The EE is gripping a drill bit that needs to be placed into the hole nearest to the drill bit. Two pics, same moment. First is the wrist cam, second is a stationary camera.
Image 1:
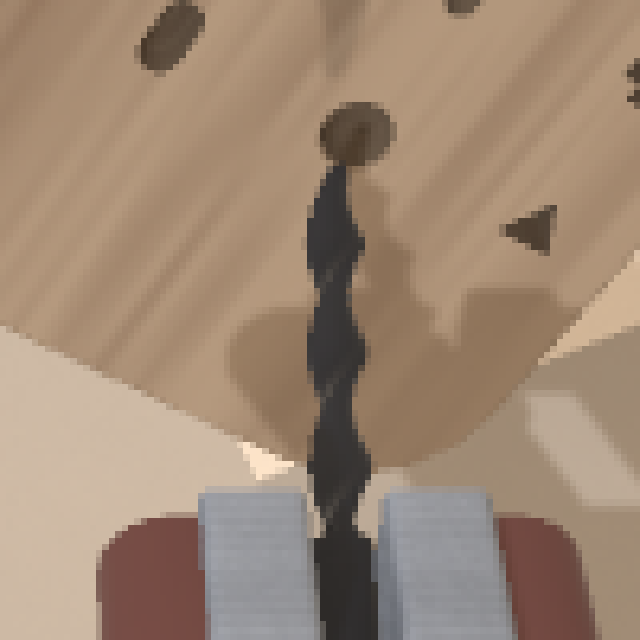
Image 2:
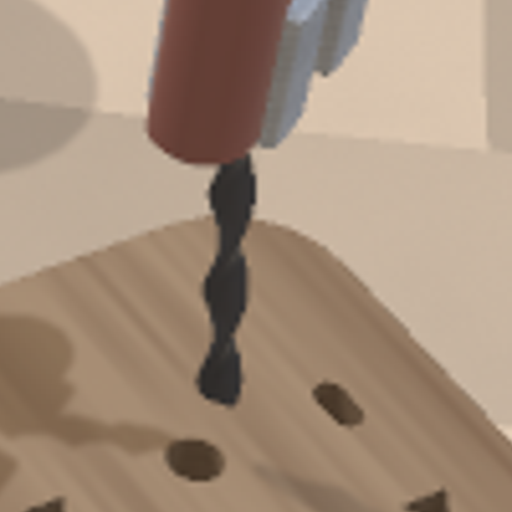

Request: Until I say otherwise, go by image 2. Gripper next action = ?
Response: Tilt the drill bit's rear end 8° to the right and 6° toward the viewer, pivoting on its leading end. Shift the drill bit 0.5 mm to the left and 2.2 mm toward the viewer. Then guide it straight in.
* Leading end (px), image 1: (334,185)
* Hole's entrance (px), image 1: (357,136)
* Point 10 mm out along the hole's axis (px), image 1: (370,212)
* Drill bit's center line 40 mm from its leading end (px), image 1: (344,615)
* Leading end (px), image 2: (217,396)
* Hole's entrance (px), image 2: (196,458)
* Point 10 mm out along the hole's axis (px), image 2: (214,384)
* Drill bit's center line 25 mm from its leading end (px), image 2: (233,176)
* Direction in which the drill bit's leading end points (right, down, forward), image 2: [0.09, 0.75, 0.66]
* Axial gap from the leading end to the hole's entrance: 6.4 mm
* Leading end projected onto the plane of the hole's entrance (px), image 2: (205,443)
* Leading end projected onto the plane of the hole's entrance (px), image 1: (326,137)
